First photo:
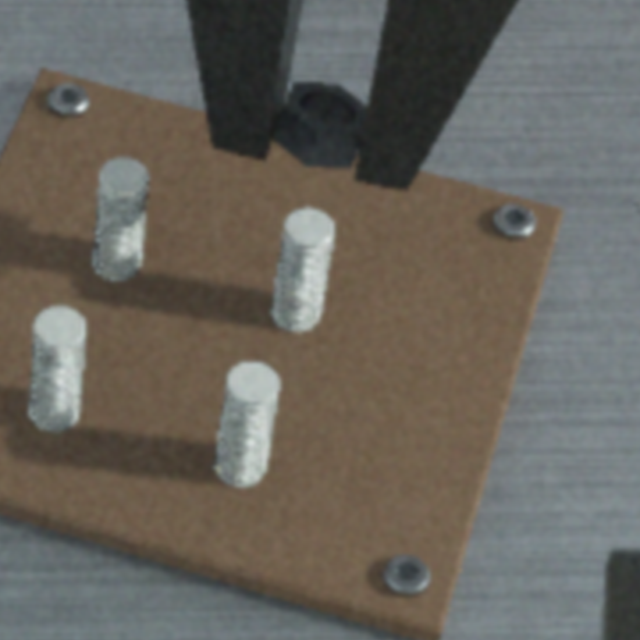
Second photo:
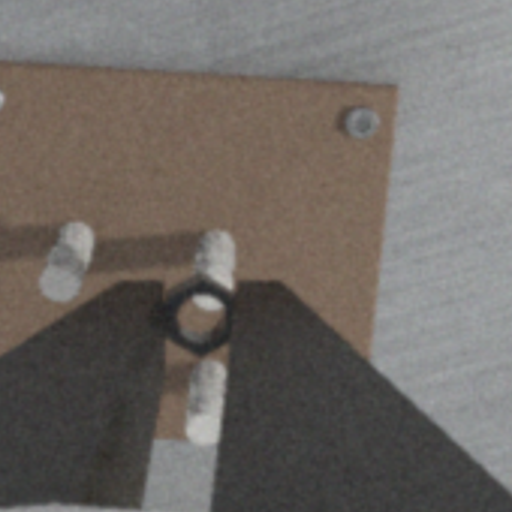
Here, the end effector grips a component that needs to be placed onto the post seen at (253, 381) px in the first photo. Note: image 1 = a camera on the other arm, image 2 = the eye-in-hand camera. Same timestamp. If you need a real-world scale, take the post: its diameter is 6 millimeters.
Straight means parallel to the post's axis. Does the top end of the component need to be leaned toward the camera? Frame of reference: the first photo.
Yes

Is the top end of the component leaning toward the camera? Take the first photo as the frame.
No

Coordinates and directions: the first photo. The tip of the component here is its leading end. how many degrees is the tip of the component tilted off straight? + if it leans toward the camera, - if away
+13°

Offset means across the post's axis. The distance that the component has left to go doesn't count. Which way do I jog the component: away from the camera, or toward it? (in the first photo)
toward

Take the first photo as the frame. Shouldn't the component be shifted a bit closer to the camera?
Yes

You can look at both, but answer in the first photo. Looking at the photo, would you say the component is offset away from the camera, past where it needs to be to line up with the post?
Yes

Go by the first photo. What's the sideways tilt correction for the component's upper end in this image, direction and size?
Left, 9°

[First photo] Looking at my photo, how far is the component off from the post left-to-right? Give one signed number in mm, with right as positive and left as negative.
+2.7 mm

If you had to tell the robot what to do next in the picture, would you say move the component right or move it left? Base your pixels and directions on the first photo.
I'd say move it left.
